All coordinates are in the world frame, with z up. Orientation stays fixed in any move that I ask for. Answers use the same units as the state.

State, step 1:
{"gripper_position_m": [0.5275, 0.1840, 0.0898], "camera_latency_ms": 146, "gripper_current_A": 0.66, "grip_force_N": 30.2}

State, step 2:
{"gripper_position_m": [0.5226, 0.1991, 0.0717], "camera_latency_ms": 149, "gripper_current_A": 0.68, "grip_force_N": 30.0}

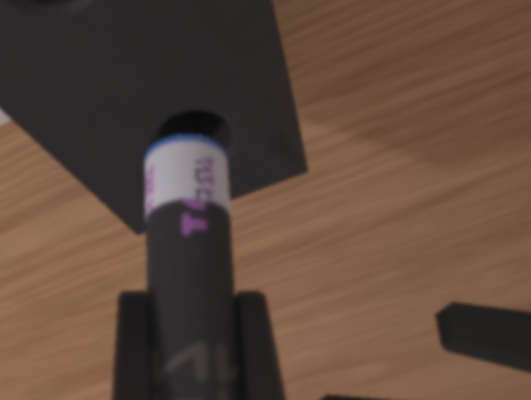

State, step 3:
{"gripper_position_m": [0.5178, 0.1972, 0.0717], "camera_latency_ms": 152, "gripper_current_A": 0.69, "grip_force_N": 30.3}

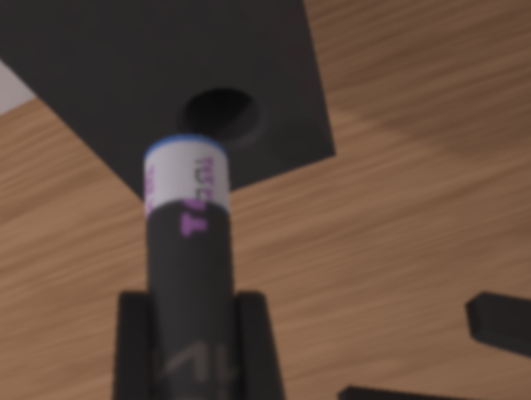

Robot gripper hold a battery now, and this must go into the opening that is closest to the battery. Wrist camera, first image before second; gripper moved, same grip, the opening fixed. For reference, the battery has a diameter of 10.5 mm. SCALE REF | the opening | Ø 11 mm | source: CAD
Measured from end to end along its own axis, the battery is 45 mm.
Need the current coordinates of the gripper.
[0.5178, 0.1972, 0.0717]
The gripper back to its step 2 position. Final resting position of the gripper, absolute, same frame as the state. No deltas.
[0.5226, 0.1991, 0.0717]
